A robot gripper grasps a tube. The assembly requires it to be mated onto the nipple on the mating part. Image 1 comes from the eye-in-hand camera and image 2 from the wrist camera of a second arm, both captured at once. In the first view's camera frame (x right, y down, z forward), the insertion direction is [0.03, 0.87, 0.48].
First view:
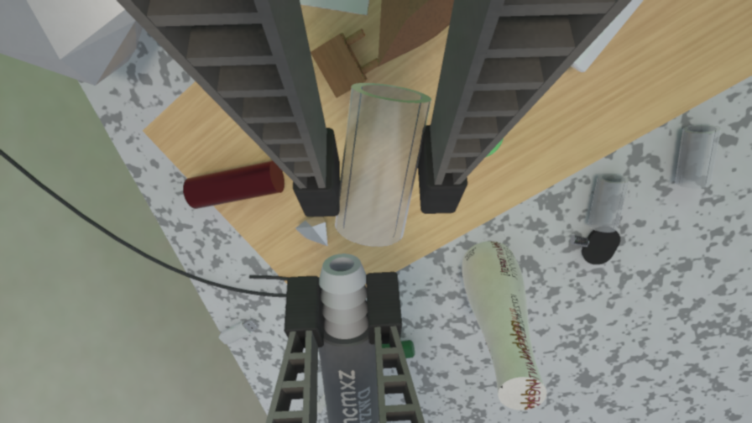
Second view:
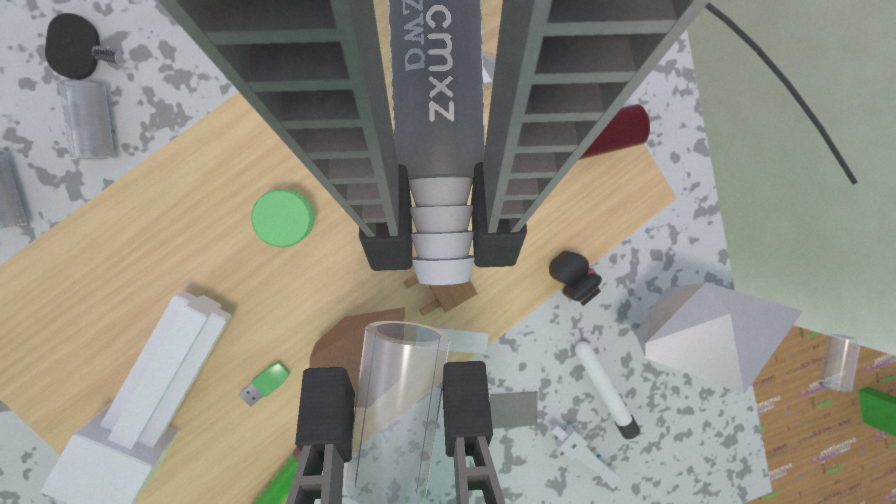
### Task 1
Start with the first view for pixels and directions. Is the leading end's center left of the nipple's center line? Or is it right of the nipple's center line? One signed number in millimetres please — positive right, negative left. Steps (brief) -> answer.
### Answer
Leading end at (369, 228), nipple at (341, 264)
Gap along the axis ≈ 12.7 mm
Pushed straight on, it lands at (370, 262)
Its miss has a component of 29.0 px right
Scale that way ≈ 3.08 px/mm
Offset = 29.0 / 3.08 = 9.4 mm
Final answer: 9.4
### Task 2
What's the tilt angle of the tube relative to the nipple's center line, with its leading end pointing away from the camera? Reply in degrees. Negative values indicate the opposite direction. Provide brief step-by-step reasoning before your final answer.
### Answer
If it were straight, the tube would be seen about 60° from end-on
It's seen about 61° from end-on
Its back end leans 61 - 60 = 1° away from the camera, so its leading end points towards the camera
Final answer: -1
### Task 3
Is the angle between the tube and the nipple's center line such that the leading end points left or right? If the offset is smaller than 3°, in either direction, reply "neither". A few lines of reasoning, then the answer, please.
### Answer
Leading end at (369, 228)
30 mm back along its center line: (384, 134)
If it were straight, that would be at (365, 134)
The difference has a component of 19.2 px right
At about 3.6 px/mm, that's 19.2 / 3.6 = 5.3 mm
Its back end leans asin(5.3 / 30) = 10° that way, so its leading end points left
Final answer: Left
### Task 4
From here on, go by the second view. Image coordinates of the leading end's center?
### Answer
(408, 331)
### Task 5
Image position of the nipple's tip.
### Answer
(443, 281)
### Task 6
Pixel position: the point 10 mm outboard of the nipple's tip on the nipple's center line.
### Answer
(445, 320)
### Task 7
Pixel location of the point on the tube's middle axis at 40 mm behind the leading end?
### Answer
(387, 480)
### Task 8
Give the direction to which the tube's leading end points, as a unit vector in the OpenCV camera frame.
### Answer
[0.15, -0.98, -0.11]
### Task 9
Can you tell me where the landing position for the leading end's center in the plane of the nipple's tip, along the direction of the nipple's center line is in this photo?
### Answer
(406, 282)
